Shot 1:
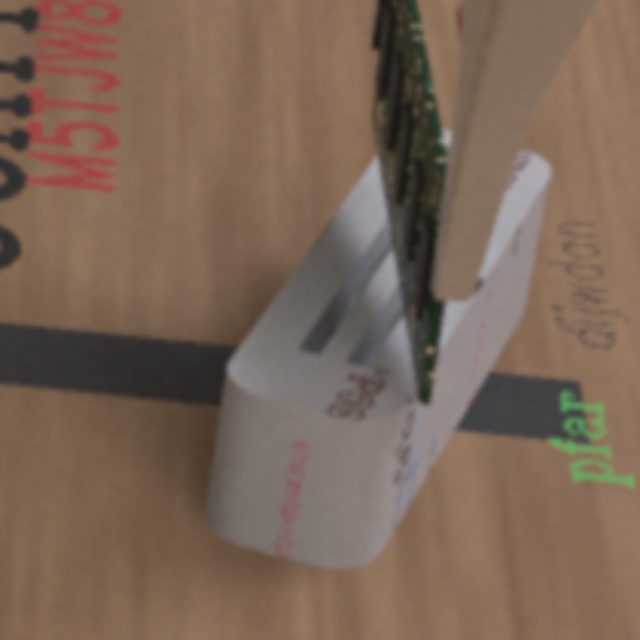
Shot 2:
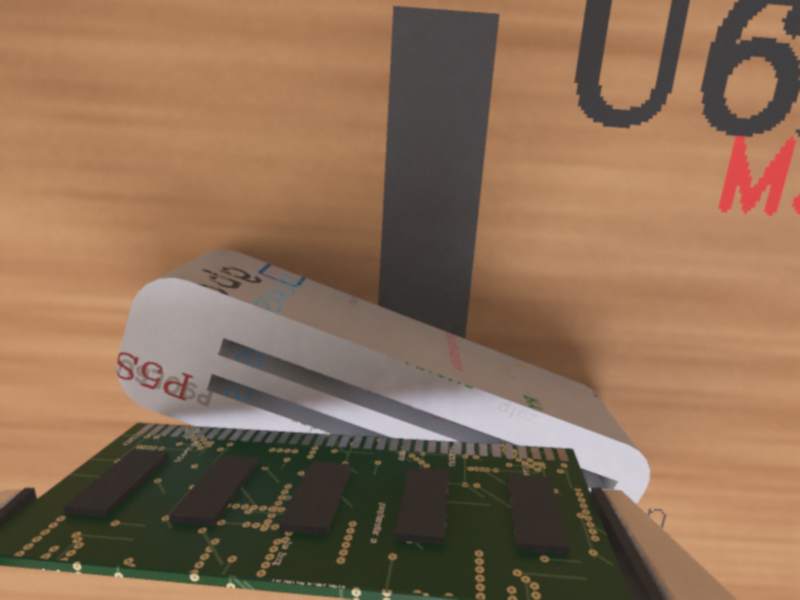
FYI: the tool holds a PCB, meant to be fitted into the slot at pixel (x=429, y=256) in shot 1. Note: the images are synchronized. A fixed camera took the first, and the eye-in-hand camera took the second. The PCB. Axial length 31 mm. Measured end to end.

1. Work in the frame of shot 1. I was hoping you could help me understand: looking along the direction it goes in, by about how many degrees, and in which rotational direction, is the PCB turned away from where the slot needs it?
22° counterclockwise
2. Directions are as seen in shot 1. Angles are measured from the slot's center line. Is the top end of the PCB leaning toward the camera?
Yes
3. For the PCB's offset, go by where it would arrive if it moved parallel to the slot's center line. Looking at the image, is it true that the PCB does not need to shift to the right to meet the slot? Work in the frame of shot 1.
No
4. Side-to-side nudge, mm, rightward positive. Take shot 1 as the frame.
4.2 mm
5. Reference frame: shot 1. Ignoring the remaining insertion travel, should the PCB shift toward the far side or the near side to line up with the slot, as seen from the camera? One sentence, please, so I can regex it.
It should shift toward the far side.
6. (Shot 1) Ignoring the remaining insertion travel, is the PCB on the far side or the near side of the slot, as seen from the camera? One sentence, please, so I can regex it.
It is on the near side.
